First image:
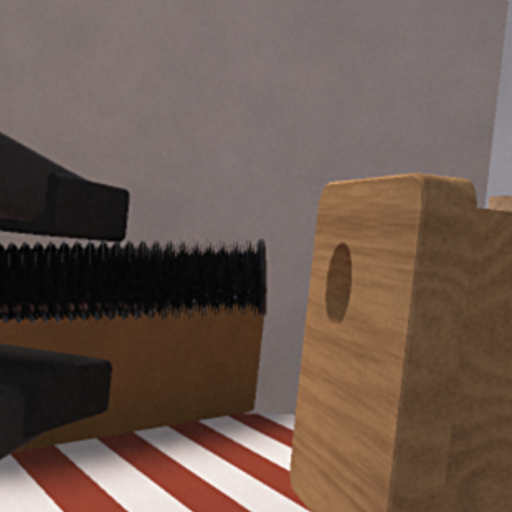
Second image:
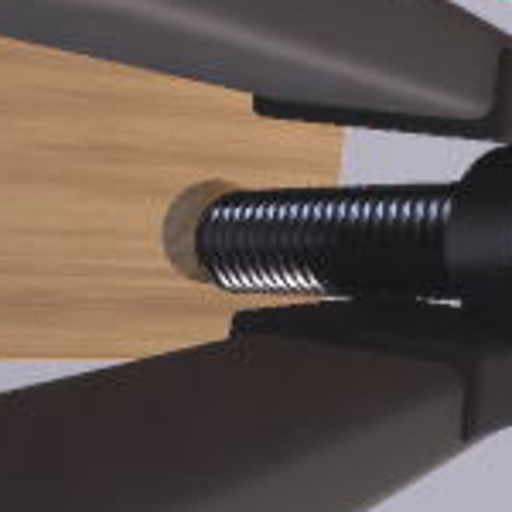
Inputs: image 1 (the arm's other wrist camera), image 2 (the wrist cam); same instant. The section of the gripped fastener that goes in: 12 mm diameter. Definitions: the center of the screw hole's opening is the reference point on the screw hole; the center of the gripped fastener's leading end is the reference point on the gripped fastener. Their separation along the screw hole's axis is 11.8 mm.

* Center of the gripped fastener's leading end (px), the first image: (265, 278)
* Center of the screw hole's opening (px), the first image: (338, 284)
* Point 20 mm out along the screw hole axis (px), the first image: (207, 271)
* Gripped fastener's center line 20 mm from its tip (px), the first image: (128, 280)
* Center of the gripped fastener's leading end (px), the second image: (237, 241)
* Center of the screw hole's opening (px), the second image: (213, 231)
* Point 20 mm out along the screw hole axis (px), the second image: (292, 251)
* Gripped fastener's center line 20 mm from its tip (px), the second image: (354, 241)
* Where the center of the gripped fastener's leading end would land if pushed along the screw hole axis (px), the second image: (193, 230)
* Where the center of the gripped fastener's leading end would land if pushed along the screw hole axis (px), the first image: (343, 285)
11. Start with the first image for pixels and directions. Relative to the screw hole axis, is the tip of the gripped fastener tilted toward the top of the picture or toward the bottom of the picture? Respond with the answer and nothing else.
Up
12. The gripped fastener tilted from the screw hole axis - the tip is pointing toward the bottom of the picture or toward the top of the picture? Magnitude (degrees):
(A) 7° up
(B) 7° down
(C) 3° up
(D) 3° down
A
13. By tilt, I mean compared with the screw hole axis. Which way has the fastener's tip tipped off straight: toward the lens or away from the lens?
Toward the lens, by 10°.
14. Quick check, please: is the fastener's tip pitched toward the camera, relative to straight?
Yes
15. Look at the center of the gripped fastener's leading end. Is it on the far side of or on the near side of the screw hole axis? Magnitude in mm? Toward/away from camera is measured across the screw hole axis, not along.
2.6 mm to the near side
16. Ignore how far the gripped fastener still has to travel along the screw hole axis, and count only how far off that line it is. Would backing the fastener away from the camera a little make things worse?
No
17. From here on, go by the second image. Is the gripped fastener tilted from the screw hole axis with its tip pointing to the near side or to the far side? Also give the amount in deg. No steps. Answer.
9° to the near side
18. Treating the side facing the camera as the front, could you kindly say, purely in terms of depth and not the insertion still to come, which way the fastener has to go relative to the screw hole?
Toward the back
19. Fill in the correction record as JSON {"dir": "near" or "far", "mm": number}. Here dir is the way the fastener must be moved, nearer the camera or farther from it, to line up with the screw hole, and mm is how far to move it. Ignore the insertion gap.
{"dir": "far", "mm": 2.5}
